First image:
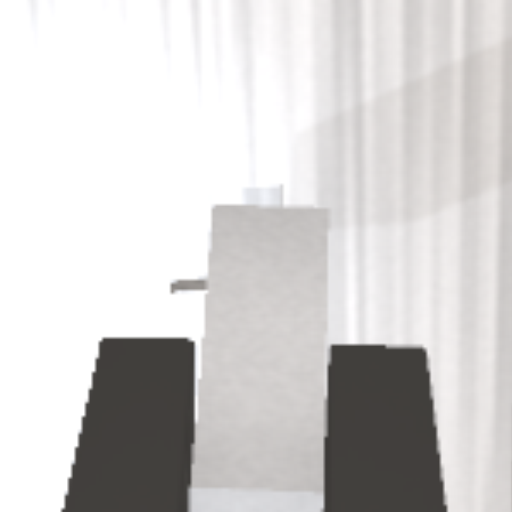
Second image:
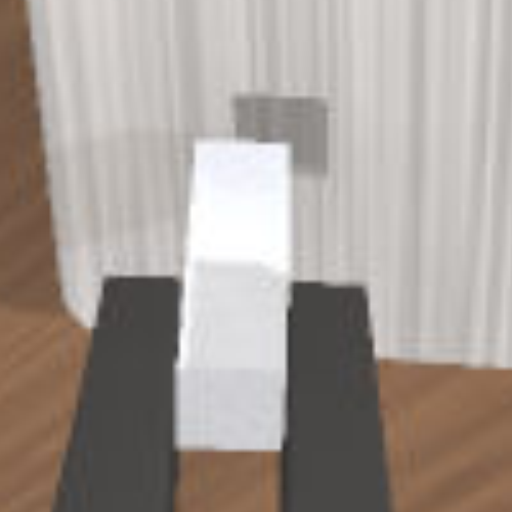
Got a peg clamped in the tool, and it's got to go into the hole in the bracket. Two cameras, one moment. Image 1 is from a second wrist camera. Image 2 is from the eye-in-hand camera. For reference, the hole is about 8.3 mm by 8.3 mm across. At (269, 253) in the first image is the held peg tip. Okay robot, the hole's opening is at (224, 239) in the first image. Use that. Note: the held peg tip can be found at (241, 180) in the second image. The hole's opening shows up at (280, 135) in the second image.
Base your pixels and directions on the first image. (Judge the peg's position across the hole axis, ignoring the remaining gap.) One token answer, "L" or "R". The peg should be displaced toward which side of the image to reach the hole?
L
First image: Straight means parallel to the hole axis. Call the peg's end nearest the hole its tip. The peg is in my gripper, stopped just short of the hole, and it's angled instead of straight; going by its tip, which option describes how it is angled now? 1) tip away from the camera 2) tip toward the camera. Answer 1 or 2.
2
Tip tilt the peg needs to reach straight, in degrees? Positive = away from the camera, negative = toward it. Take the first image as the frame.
+1.7°
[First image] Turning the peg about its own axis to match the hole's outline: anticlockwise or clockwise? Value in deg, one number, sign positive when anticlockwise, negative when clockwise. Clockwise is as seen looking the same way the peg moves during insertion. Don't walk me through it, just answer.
3.1
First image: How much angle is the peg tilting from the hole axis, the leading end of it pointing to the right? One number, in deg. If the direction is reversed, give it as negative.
7.4
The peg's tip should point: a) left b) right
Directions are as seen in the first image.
a
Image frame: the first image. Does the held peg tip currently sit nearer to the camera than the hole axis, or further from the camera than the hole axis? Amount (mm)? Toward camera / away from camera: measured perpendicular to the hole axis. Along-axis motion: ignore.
1.3 mm nearer
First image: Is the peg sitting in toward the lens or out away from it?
in
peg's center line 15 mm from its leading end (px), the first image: (262, 387)
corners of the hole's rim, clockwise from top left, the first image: (163, 194), (281, 185), (284, 283), (169, 293)
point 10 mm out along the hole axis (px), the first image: (237, 318)
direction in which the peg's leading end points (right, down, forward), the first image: [0.10, -0.62, 0.78]
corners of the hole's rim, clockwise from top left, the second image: (231, 93), (327, 99), (328, 177), (234, 171)
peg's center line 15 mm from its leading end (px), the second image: (236, 287)
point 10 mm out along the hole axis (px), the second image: (264, 206)
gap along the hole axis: 4.6 mm
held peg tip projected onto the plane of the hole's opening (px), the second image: (249, 148)
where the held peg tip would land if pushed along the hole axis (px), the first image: (262, 218)
